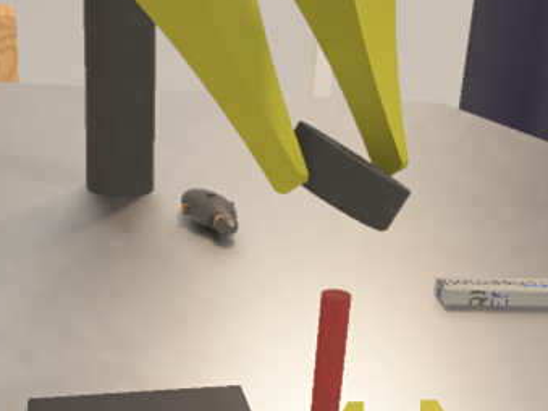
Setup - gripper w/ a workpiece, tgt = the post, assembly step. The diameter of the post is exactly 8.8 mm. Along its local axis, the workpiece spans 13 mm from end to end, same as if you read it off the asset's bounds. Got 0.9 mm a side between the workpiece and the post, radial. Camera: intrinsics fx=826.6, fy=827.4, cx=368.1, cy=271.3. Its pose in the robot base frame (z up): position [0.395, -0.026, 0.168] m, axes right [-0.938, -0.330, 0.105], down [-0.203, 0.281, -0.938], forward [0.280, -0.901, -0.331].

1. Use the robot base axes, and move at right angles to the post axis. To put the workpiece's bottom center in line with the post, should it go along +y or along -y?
+y

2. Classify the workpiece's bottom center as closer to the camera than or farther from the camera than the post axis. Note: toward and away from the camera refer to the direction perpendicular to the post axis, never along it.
Farther

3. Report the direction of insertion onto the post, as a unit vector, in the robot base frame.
[0.00, 0.00, -1.00]

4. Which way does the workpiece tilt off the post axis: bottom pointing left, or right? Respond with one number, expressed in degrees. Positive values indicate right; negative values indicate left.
-27

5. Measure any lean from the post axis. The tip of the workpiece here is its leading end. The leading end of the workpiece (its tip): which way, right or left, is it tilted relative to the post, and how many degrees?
Left, 27°

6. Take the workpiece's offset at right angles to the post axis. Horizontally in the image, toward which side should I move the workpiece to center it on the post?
The right.

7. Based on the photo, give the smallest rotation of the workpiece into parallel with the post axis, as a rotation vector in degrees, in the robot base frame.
[-16, 23, 0]

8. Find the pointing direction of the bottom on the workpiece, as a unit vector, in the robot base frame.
[0.38, 0.27, -0.88]

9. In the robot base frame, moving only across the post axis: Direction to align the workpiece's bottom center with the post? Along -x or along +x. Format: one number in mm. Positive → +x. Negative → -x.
-5.7

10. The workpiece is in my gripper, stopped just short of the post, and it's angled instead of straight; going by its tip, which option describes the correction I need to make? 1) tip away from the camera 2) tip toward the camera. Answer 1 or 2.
1
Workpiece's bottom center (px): (330, 197)
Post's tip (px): (336, 294)
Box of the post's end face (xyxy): [321, 288, 351, 300]
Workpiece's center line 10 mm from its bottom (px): (349, 166)
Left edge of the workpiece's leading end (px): (274, 161)
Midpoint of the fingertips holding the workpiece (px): (346, 180)
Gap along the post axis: 26.8 mm
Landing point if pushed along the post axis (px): (322, 286)
